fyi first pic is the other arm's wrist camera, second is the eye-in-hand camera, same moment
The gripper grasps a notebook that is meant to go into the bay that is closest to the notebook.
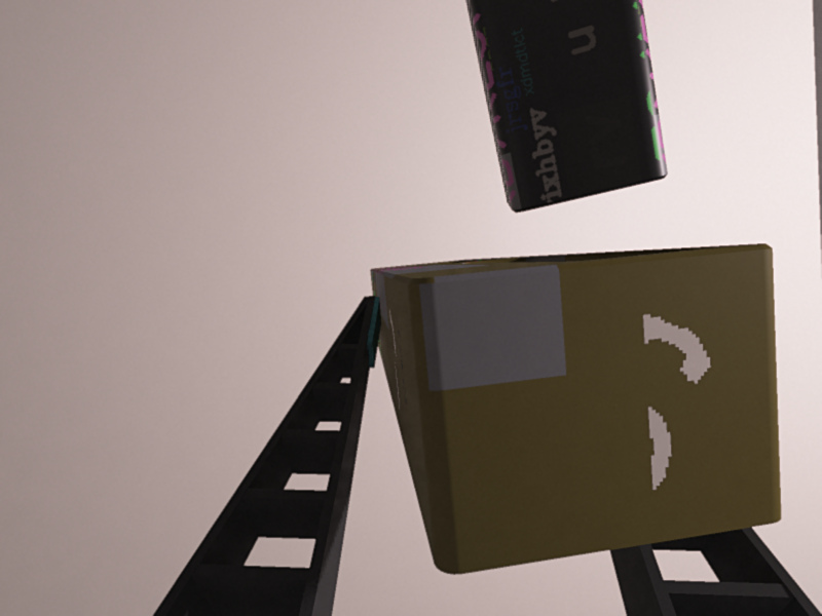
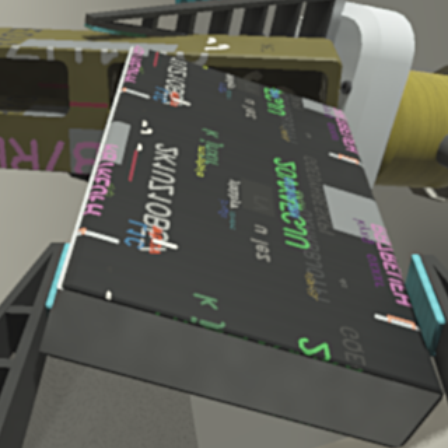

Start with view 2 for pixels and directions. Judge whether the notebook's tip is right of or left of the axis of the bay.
right

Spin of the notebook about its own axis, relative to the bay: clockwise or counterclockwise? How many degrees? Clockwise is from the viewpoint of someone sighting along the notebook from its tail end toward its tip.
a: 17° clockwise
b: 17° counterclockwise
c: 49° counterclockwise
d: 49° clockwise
a

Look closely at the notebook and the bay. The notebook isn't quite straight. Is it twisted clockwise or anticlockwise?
clockwise

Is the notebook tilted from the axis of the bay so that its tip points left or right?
left

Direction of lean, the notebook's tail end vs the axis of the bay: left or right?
right

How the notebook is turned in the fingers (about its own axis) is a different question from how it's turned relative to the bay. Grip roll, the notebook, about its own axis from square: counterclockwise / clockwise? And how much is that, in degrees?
clockwise, 18°

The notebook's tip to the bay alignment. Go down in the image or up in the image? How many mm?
down, 1 mm

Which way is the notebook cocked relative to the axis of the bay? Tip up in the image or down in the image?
up
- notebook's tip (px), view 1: (557, 195)
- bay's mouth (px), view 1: (545, 257)
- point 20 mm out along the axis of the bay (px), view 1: (536, 141)
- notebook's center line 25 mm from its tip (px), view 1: (527, 34)
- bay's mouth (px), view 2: (214, 95)
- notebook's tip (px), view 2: (232, 103)
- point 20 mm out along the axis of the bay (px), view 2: (209, 114)
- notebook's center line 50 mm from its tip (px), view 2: (235, 193)
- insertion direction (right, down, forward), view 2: [0.14, -0.43, 0.89]
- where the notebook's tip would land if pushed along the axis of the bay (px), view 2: (233, 94)
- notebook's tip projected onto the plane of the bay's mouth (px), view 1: (562, 257)

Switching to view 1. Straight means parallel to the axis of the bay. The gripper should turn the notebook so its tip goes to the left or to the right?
So the tip goes to the left.
